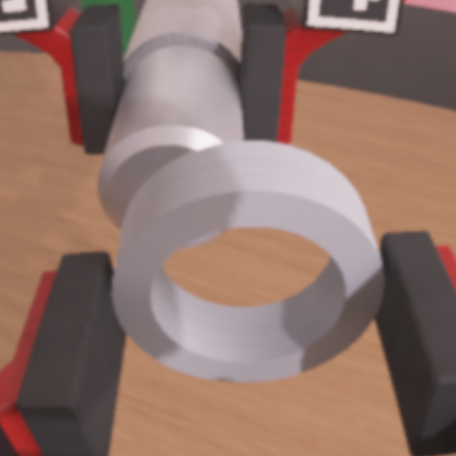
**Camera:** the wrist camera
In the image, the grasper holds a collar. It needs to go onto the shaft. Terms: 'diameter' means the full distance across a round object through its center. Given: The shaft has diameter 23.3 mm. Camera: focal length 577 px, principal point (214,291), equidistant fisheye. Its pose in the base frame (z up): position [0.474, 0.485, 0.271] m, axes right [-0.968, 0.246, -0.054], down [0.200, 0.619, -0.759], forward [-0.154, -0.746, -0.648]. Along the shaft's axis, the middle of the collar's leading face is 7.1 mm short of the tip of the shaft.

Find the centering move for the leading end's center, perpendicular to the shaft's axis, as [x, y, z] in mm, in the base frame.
[10.6, -2.4, 4.1]
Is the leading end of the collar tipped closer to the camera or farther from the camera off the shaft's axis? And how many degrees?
1° closer
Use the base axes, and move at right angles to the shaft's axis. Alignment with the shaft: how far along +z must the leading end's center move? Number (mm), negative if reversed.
4.1
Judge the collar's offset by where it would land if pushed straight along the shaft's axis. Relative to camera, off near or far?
Far
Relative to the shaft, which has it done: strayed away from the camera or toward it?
away
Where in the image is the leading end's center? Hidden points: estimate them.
(245,246)
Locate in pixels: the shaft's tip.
(171,199)
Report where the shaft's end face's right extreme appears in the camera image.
(234,200)
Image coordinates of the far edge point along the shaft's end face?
(173,247)
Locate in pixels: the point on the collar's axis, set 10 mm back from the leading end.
(248,296)
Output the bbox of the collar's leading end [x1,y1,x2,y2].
[121, 139, 367, 327]
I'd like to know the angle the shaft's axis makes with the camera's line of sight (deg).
36
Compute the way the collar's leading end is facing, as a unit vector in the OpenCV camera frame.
[0.00, -0.71, 0.70]
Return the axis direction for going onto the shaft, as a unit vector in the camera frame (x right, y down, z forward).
[0.00, -0.70, 0.71]
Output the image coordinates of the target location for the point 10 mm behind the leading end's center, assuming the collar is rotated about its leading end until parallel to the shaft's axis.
(248,295)
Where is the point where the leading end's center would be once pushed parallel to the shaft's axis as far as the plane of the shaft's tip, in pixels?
(243,217)
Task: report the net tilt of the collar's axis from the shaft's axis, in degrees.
1
